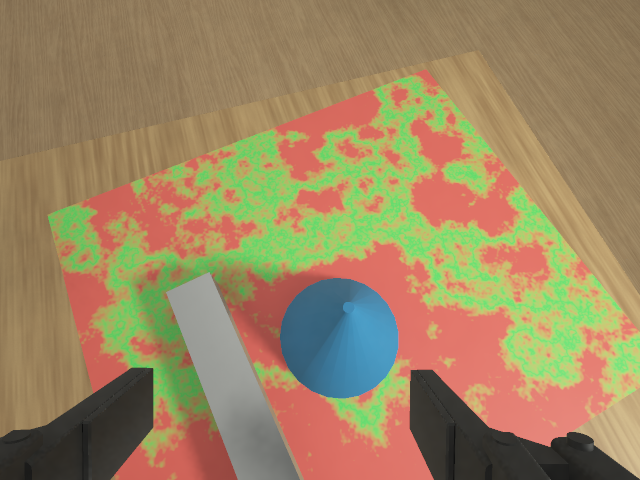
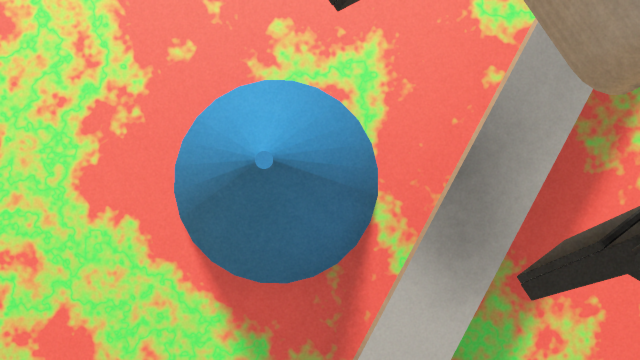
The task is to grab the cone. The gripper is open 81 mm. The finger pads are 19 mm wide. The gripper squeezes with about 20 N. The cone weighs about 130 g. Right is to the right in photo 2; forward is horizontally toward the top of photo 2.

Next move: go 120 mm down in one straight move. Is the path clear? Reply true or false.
false
